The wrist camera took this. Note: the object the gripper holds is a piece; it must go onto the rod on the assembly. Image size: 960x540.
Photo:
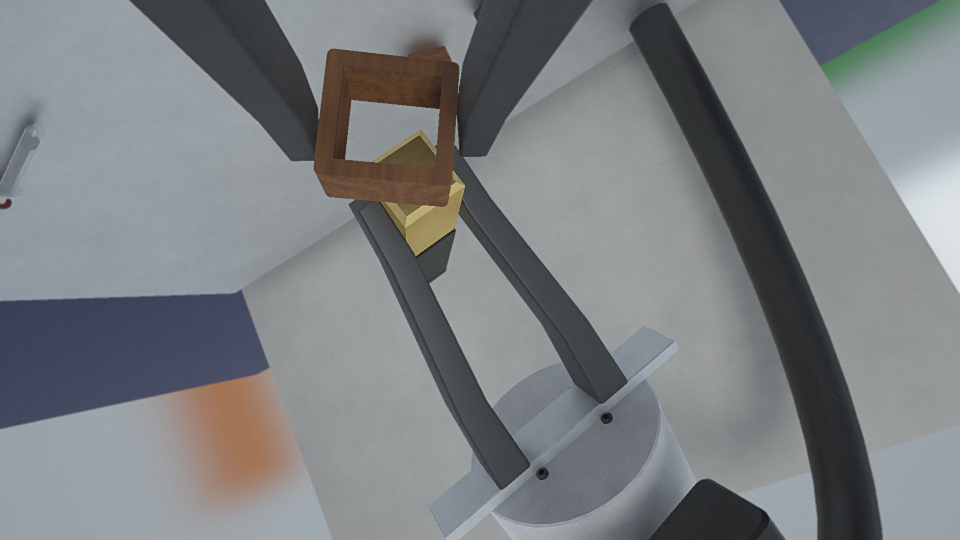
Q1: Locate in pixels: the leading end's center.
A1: (392, 145)
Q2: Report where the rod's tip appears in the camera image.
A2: (413, 175)
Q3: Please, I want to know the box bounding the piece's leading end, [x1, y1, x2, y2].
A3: [324, 84, 455, 207]
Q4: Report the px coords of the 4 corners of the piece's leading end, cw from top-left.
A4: (337, 84), (455, 96), (447, 207), (324, 197)
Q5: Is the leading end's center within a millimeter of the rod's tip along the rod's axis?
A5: no
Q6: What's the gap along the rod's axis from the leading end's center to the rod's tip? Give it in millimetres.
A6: 3.6 mm
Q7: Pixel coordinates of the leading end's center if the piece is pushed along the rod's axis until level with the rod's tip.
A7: (392, 150)
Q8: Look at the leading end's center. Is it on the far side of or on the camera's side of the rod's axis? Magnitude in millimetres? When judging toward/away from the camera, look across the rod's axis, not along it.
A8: far side, 7.8 mm
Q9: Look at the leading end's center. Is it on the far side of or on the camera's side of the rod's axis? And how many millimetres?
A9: far side, 7.8 mm
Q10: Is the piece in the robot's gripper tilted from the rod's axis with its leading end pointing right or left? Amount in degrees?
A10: 0.0 degrees
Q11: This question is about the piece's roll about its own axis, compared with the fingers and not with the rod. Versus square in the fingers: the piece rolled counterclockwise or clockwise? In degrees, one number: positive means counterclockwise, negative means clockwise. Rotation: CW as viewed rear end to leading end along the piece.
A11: -7.3
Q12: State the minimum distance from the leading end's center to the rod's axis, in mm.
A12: 9.4 mm
